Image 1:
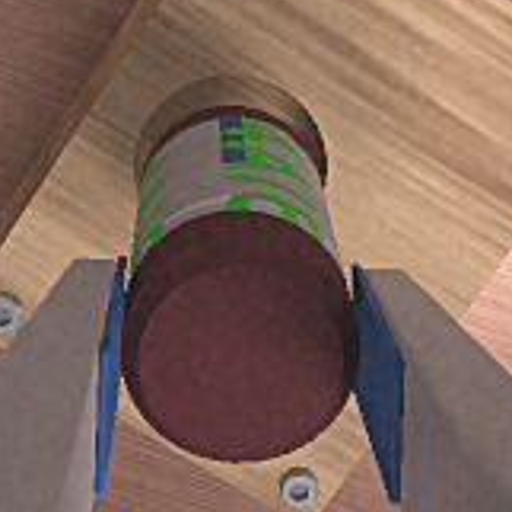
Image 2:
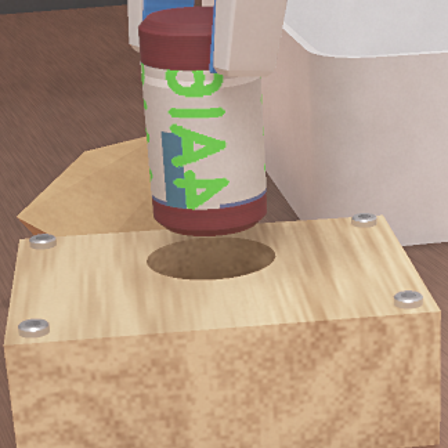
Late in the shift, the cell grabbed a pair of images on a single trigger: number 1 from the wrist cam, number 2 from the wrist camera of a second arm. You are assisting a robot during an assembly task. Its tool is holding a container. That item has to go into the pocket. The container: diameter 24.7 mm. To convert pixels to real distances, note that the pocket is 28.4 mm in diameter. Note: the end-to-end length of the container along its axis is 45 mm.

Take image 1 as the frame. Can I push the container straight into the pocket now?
Yes. It's lined up and straight, so push it straight in.
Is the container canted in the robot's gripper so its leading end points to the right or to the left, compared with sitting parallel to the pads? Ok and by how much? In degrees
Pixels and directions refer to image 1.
0 degrees
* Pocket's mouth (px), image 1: [230, 168]
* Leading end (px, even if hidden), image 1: [230, 186]
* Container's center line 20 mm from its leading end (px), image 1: [234, 252]
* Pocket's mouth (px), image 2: [211, 257]
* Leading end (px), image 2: [211, 221]
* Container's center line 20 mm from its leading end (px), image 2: [205, 131]
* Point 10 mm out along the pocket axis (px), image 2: [208, 214]
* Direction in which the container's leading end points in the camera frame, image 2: [0.01, 0.91, 0.41]
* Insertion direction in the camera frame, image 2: [0.01, 0.91, 0.41]
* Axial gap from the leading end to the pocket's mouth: 8.2 mm
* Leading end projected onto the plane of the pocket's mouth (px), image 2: [213, 256]
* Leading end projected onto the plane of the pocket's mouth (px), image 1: [228, 163]
